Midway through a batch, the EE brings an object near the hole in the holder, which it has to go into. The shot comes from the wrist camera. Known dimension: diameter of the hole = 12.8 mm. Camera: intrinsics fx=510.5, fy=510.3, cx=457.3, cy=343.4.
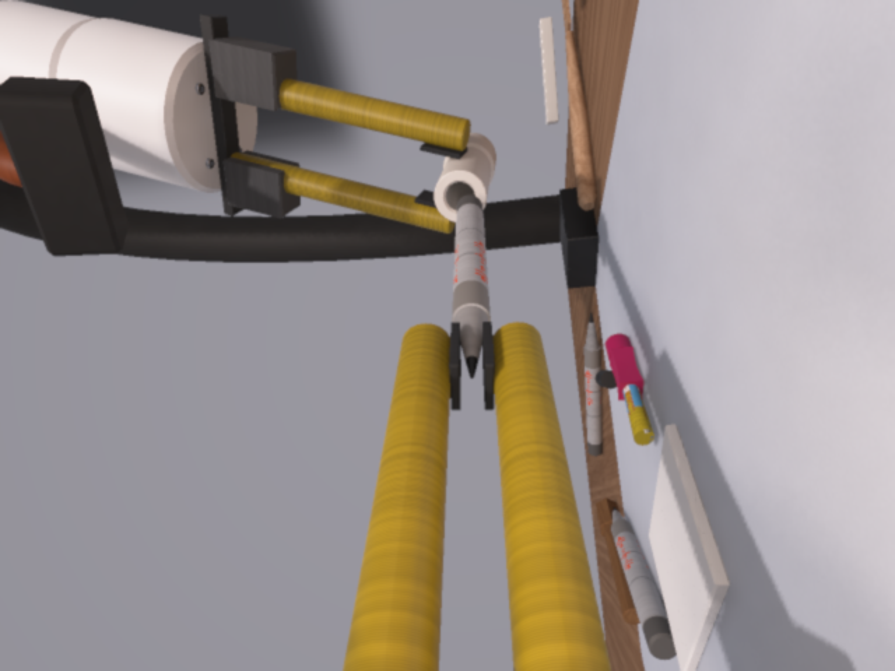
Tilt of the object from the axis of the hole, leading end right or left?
left

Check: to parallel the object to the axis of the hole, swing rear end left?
yes

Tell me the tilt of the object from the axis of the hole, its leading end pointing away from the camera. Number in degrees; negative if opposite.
0
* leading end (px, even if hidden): (469, 206)
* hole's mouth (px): (460, 197)
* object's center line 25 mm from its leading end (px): (470, 230)
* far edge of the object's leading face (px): (467, 216)
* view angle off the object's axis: 20 degrees
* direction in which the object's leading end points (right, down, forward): [0.01, -0.58, 0.82]
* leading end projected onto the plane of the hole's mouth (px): (470, 203)
